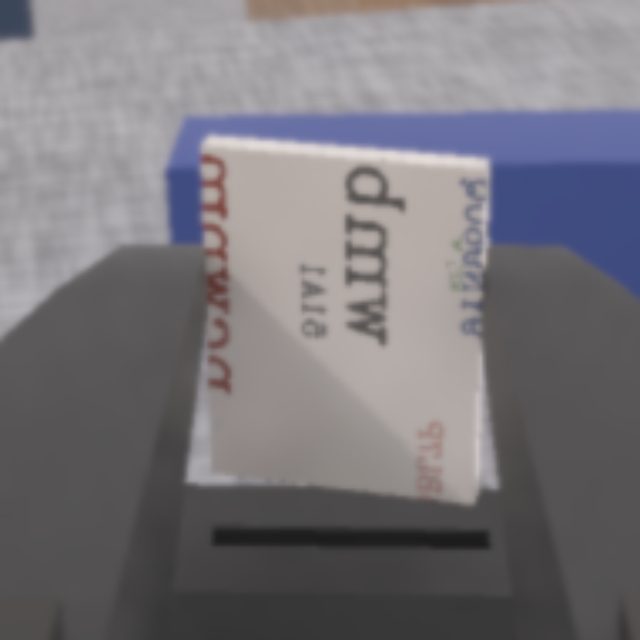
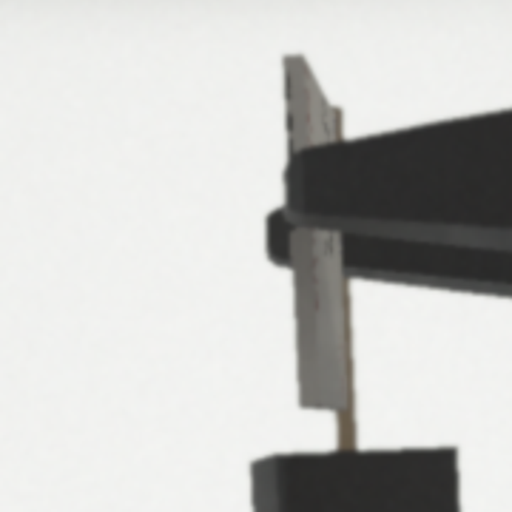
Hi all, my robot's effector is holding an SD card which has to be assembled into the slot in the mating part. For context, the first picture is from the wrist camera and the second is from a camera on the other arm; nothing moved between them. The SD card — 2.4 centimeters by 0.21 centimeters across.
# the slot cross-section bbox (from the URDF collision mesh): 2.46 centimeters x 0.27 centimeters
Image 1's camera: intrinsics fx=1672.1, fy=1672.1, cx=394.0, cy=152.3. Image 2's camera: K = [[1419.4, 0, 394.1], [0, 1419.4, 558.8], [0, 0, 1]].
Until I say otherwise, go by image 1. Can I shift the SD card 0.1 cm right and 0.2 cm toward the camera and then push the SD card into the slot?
Not yet. Turn the SD card 14° counterclockwise, as seen from its back end. Then make that move, and guide it straight in.
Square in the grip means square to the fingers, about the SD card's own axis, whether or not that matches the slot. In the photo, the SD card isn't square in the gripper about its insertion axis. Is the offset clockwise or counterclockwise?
Clockwise
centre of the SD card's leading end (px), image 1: (343, 484)
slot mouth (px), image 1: (351, 537)
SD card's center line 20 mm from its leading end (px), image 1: (343, 282)
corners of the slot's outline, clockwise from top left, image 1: (215, 526), (486, 530), (489, 547), (213, 543)
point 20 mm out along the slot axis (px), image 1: (361, 338)
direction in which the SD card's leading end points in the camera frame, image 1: [-0.01, 0.93, 0.36]
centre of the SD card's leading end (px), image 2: (324, 410)
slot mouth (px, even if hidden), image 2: (341, 454)
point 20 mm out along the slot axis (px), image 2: (333, 255)
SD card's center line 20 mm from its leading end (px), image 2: (316, 208)
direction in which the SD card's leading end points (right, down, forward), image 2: [0.04, 1.00, 0.09]
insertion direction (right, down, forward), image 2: [0.04, 1.00, 0.05]
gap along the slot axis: 0.4 cm
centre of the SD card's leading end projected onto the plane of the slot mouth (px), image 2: (326, 454)
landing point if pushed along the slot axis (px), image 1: (341, 526)
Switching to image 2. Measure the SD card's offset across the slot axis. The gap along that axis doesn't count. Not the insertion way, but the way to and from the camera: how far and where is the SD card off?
1 mm too close to the camera
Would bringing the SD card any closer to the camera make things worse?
Yes
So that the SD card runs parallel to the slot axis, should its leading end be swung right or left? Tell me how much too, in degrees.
0°
